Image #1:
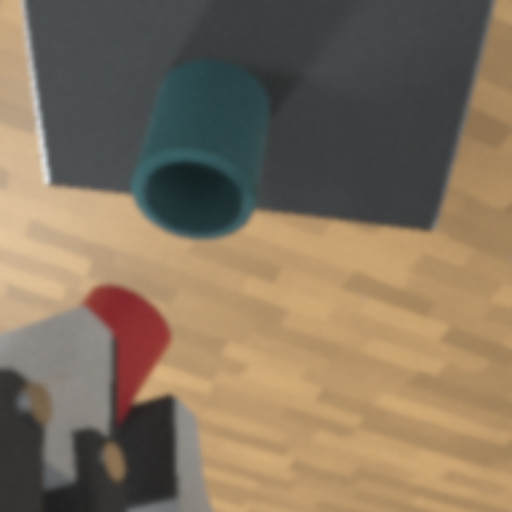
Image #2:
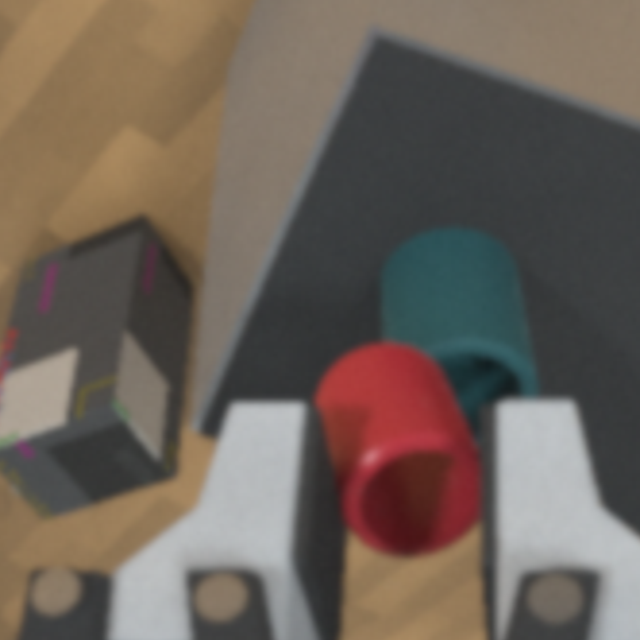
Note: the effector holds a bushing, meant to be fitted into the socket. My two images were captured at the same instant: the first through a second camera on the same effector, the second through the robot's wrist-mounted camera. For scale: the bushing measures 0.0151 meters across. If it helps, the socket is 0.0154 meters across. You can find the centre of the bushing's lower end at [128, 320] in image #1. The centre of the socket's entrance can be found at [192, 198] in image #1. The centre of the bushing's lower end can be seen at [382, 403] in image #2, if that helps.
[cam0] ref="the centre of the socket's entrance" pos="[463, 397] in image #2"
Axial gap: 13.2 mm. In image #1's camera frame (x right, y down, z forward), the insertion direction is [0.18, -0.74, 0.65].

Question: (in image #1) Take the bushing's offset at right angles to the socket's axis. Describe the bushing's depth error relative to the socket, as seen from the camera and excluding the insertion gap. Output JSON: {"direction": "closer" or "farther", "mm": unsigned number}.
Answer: {"direction": "farther", "mm": 15.9}

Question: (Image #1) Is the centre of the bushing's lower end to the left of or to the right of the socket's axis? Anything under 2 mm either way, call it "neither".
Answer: left

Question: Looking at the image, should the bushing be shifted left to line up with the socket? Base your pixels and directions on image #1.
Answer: No

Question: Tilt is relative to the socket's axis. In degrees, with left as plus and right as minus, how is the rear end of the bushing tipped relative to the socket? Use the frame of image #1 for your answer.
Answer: +17°

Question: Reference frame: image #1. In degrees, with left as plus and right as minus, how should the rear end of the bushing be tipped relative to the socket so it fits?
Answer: -17°
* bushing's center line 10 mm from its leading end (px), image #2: [399, 450]
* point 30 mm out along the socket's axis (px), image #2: [487, 589]
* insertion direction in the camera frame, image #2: [-0.13, -0.64, 0.76]
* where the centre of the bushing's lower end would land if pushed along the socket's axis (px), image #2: [377, 324]
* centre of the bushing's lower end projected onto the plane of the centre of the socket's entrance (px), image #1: [144, 256]
